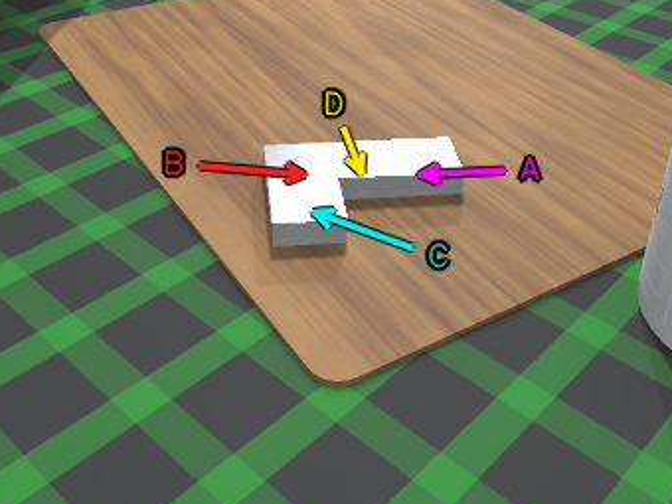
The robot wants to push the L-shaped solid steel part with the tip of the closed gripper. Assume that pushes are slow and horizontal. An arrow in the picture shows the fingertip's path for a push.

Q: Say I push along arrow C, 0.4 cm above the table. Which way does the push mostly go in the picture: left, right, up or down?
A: left

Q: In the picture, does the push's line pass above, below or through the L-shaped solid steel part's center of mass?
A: Below it

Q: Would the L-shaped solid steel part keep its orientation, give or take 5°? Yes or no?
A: No
